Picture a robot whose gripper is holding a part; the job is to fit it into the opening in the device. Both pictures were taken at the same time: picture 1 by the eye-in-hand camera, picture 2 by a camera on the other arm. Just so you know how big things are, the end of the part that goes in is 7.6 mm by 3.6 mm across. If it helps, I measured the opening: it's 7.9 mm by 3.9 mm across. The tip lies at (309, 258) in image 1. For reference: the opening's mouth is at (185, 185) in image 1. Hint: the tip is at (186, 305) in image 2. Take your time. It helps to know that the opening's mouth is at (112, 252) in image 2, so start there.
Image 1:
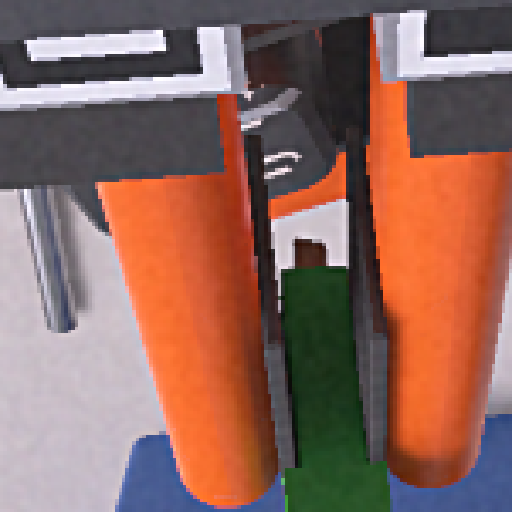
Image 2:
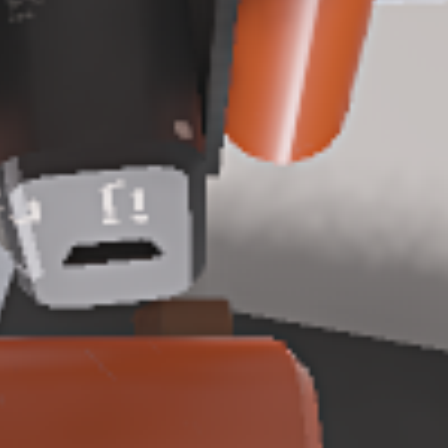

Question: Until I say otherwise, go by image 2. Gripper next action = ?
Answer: Roll the part 20° counterclockwise, as seen from its back end. Move the part 5.4 mm left and 11.5 mm away from the camera. Then slide it straight in.
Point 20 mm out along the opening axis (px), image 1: (202, 345)
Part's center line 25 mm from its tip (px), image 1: (331, 463)
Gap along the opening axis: 9.5 mm
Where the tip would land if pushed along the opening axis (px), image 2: (174, 185)
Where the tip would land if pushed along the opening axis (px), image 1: (299, 184)
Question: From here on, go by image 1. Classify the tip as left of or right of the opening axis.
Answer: Right
